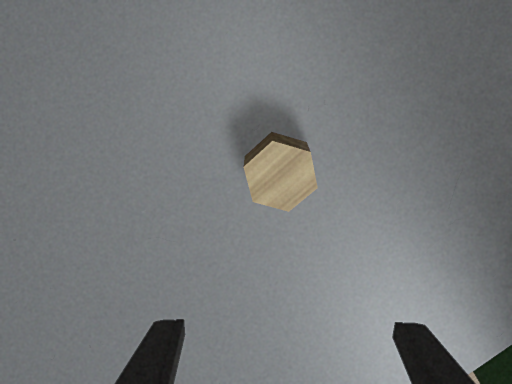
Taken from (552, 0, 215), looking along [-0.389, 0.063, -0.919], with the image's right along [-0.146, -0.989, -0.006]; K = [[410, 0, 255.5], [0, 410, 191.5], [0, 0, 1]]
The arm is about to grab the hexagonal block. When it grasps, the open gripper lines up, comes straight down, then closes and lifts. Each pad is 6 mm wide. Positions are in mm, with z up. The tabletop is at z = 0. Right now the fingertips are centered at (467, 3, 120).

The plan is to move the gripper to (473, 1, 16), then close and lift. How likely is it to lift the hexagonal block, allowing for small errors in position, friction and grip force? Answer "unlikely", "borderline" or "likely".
borderline
